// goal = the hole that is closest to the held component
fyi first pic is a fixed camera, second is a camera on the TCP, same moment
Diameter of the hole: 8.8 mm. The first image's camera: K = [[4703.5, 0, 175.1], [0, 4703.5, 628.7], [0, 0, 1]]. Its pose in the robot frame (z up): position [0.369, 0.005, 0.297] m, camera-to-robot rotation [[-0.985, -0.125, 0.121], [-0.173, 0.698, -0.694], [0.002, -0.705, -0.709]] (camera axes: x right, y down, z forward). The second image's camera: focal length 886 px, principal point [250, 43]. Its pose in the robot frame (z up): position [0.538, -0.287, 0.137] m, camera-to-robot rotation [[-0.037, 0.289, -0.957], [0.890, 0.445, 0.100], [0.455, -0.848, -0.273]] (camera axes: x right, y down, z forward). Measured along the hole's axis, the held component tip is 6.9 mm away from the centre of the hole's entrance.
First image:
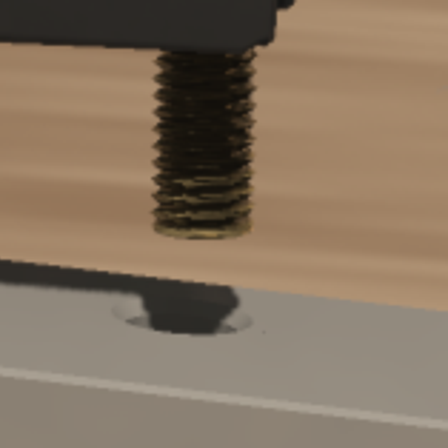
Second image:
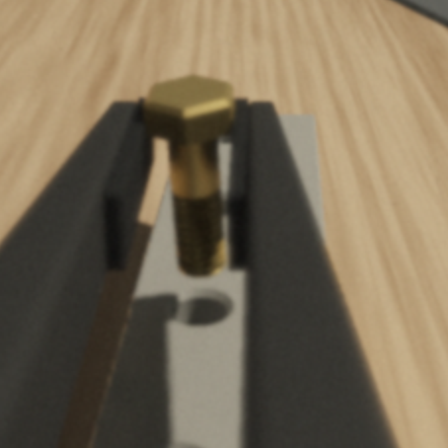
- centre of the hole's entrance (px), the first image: [182, 315]
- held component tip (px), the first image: [202, 230]
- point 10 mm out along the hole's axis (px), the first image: [192, 188]
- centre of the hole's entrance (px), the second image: [200, 306]
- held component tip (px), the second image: [201, 264]
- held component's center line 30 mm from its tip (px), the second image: [189, 91]
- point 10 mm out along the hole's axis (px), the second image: [199, 250]
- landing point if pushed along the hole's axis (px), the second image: [202, 302]
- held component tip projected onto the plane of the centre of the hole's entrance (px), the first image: [195, 318]

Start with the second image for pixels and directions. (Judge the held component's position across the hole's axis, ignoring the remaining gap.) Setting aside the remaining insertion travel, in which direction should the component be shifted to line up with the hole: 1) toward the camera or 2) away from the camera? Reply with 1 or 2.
1

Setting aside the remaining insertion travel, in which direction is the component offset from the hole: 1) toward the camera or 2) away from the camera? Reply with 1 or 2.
2

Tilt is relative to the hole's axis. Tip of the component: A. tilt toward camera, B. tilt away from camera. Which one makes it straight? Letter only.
A

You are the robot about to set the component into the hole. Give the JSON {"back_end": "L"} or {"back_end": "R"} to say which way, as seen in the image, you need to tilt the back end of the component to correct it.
{"back_end": "R"}

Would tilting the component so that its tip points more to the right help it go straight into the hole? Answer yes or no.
no

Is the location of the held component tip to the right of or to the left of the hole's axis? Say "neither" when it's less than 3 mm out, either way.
neither

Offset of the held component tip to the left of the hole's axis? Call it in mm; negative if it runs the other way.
0
